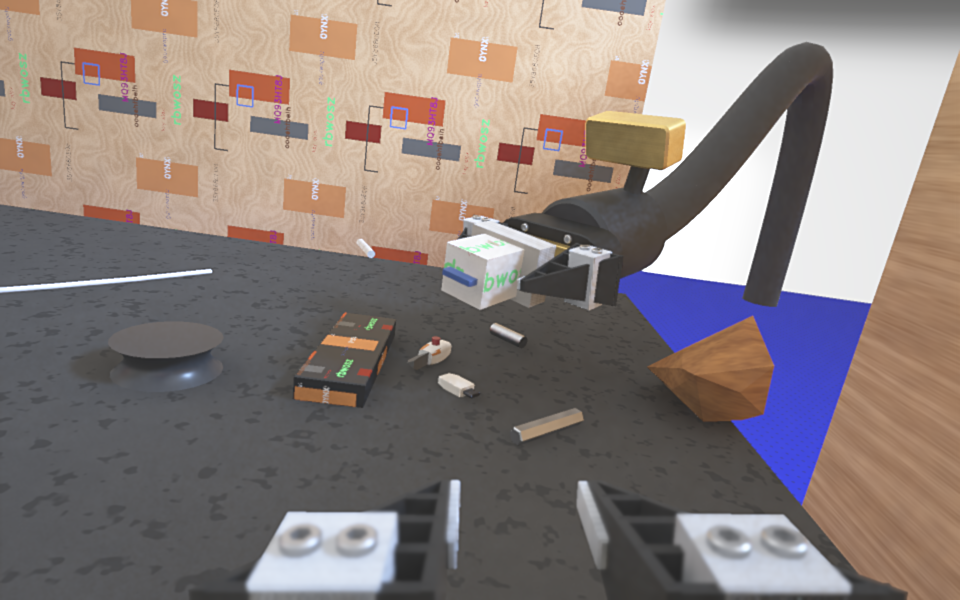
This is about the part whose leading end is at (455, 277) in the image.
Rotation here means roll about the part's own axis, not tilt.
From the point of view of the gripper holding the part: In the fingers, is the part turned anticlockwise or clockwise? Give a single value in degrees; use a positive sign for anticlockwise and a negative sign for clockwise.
5

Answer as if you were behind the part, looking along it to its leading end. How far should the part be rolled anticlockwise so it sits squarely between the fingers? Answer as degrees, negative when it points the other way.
-5

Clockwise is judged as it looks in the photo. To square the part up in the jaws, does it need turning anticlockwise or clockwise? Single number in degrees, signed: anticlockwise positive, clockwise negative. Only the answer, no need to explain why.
5

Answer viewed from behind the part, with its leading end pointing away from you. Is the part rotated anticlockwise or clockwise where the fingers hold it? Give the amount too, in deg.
Anticlockwise, 5°
